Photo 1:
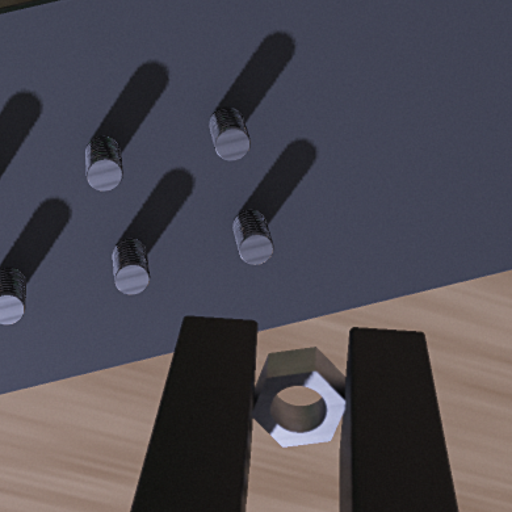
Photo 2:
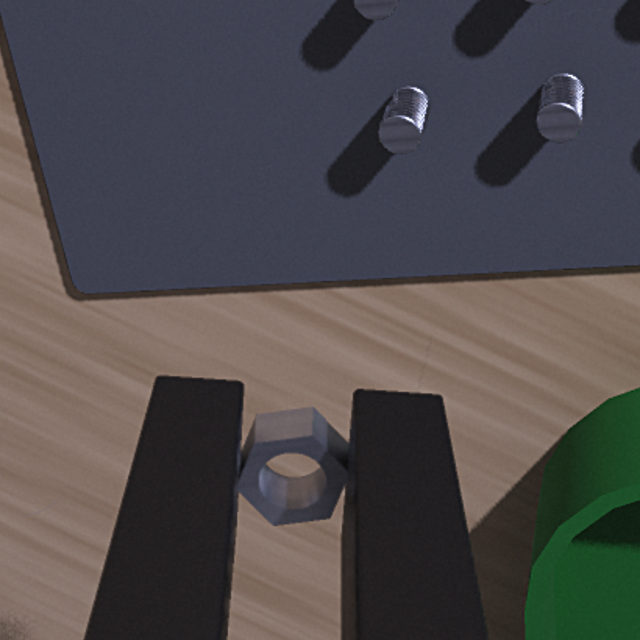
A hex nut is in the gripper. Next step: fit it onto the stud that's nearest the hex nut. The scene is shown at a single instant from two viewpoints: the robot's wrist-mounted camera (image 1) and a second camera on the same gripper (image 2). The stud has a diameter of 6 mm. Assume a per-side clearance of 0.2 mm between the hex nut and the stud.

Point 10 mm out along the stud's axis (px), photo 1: (240, 171)
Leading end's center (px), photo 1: (300, 382)
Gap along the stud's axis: 69 mm
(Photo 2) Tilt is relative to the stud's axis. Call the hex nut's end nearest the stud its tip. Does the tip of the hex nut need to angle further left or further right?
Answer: Further right
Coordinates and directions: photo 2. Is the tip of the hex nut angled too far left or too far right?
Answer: Too far left
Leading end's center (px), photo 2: (293, 449)
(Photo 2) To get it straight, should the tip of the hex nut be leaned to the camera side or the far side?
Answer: Lean it 4.8° to the camera side.
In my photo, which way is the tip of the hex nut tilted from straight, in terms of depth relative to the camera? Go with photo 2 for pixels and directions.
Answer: Away from the camera
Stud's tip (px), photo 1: (232, 144)
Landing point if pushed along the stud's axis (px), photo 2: (399, 135)
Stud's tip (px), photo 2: (399, 135)
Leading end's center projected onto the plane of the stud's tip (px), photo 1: (233, 144)
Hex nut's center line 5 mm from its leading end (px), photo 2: (292, 480)
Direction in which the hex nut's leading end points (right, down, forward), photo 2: [0.05, -0.38, 0.92]
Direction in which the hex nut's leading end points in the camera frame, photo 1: [0.05, -0.38, 0.92]
